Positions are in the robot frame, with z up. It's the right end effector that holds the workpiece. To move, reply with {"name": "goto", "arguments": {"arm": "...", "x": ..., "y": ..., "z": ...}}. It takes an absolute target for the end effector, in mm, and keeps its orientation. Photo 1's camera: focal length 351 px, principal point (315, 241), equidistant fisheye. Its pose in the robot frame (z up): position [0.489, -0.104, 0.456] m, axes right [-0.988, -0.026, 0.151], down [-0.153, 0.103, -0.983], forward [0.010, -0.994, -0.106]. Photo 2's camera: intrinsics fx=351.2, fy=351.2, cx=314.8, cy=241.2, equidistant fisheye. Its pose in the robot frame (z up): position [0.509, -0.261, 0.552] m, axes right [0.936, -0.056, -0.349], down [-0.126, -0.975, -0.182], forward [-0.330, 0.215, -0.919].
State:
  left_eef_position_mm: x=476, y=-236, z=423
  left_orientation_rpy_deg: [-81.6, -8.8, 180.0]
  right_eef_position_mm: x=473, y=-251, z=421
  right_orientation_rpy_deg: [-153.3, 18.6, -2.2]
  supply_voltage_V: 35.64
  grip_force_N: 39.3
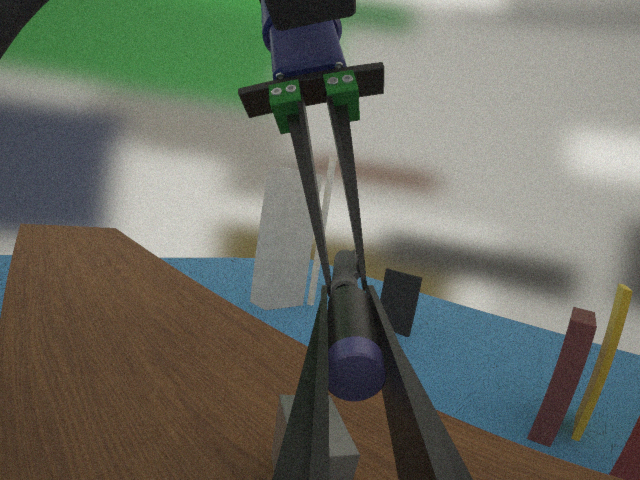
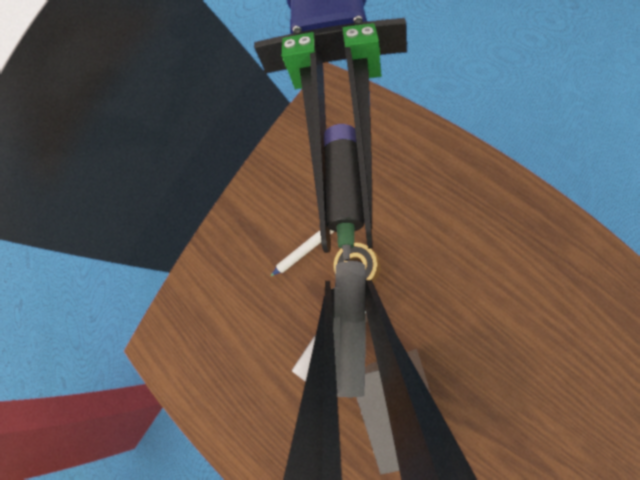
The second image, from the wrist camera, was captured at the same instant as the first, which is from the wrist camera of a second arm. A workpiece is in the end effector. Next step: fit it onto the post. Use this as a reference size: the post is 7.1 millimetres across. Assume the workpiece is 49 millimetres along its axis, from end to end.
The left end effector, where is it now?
x=476, y=-236, z=423
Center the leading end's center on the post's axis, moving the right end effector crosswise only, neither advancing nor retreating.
{"name": "goto", "arguments": {"arm": "right", "x": 472, "y": -251, "z": 423}}
